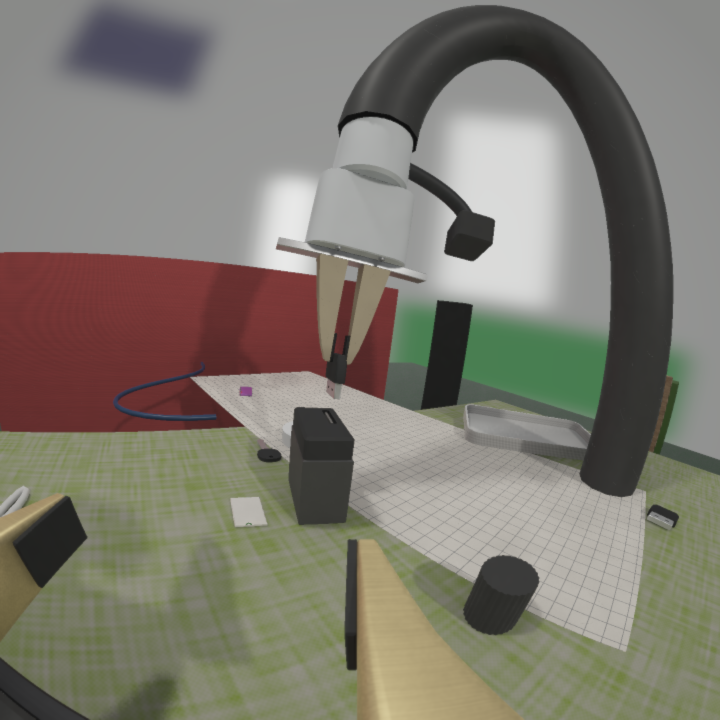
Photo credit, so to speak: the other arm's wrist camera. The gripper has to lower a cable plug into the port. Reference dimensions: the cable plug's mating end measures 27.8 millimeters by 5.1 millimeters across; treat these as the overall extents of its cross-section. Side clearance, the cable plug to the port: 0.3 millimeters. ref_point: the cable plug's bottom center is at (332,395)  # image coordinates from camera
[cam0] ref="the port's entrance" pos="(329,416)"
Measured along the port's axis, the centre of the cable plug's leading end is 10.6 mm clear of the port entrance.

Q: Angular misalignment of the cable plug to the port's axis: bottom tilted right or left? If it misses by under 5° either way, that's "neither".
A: neither

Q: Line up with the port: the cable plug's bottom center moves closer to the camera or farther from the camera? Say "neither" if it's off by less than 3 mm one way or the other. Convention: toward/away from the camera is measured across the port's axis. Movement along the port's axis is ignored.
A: closer

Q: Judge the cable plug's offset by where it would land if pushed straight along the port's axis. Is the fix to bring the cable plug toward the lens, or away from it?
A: Toward the lens, 18.4 mm.

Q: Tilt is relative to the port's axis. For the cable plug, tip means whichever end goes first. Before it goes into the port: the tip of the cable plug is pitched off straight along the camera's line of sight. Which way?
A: Toward the lens
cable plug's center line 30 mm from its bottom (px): (337,356)
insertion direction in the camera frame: [-0.12, 0.98, 0.16]
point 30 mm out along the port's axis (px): (333,375)
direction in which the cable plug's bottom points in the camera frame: [-0.12, 0.99, 0.06]
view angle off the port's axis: 71°
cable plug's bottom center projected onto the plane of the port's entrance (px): (331,408)
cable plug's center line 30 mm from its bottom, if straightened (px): (337,356)
